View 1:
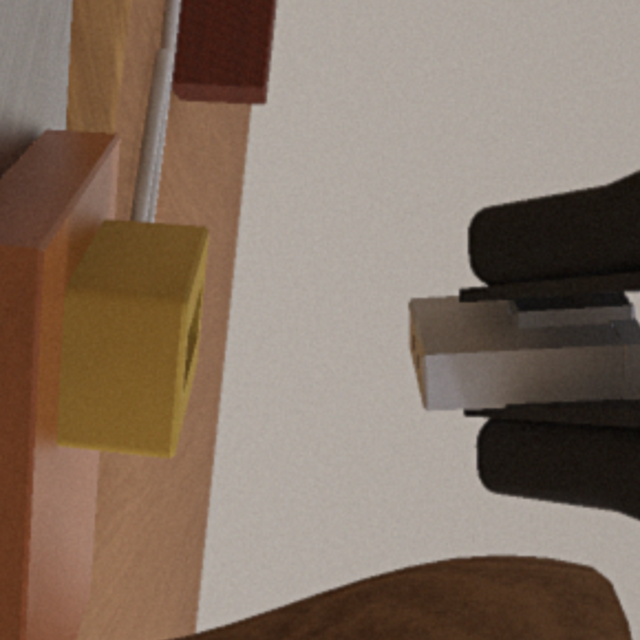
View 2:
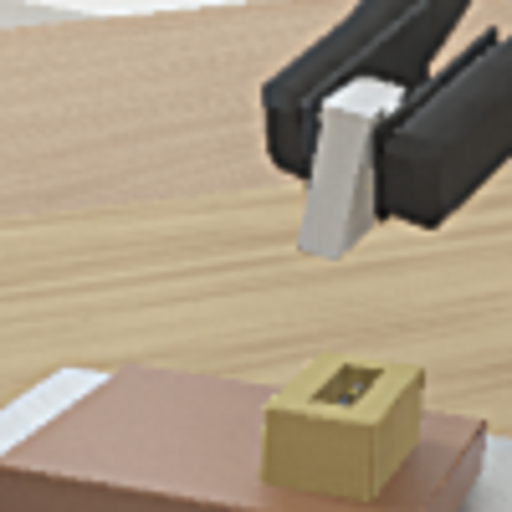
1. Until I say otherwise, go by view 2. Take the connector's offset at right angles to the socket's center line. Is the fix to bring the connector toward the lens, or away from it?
Away from the lens, 4.9 mm.

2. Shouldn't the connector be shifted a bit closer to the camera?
No

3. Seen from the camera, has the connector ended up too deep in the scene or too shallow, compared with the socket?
Too shallow

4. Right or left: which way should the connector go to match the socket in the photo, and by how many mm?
Right, 2.8 mm

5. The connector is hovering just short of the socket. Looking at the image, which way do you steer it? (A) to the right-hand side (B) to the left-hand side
A

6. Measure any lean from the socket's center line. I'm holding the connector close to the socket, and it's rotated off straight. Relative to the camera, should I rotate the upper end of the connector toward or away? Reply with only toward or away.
away

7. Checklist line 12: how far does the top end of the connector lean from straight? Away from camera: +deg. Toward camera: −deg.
-4°

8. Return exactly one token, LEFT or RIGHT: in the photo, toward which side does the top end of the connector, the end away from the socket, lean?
RIGHT

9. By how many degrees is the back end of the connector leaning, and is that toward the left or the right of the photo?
8°, toward the right.

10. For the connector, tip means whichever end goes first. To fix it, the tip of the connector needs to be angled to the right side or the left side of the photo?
It needs to be angled to the right side.
